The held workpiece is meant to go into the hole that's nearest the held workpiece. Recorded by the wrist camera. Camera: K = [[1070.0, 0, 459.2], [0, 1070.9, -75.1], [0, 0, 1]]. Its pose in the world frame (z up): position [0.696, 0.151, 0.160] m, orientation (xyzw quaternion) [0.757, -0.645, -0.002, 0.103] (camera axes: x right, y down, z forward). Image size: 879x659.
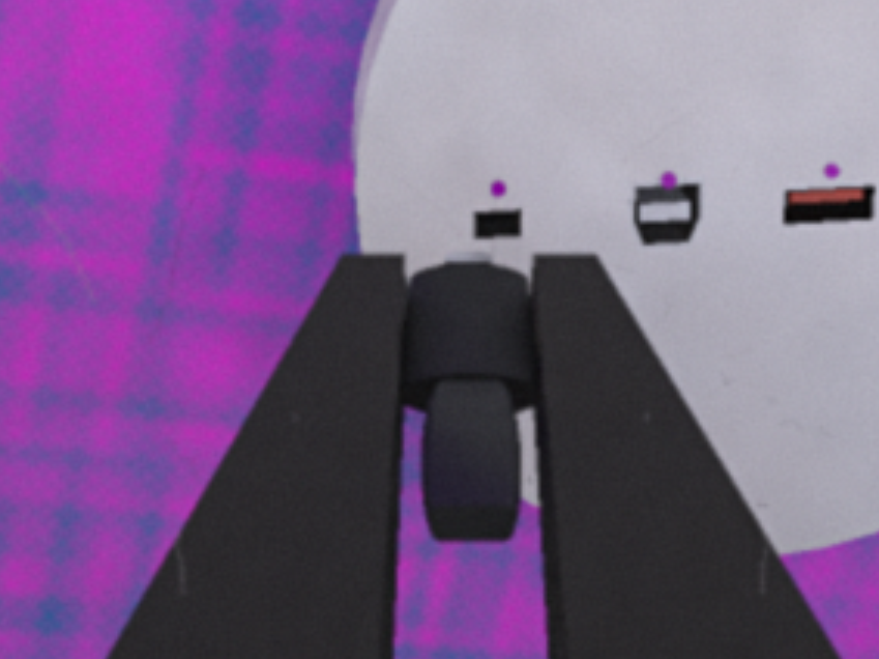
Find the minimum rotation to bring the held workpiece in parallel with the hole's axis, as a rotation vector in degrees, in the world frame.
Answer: [7, 1, 0]
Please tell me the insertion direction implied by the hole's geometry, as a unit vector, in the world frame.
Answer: [0.00, 0.00, -1.00]
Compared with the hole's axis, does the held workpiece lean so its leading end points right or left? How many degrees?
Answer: Right, 7.2°
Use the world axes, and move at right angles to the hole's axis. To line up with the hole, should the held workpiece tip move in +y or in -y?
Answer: -y
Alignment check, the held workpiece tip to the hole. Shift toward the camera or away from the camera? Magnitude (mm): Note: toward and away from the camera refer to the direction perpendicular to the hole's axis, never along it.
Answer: Toward, 0.3 mm
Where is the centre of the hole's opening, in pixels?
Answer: (497, 224)
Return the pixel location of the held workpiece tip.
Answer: (468, 261)
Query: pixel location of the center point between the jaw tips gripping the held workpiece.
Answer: (468, 291)
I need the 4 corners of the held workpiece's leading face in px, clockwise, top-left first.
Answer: (451, 252), (484, 252), (484, 269), (451, 269)
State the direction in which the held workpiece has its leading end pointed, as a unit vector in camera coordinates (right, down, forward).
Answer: [0.00, -0.16, 0.99]
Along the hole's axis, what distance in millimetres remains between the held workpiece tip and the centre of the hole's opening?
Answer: 5.5 mm
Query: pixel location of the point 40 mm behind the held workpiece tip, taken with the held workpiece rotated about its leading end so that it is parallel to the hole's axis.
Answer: (537, 494)
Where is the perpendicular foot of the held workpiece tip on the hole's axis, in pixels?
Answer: (505, 244)
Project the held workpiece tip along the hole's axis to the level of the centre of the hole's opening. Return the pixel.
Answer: (461, 239)
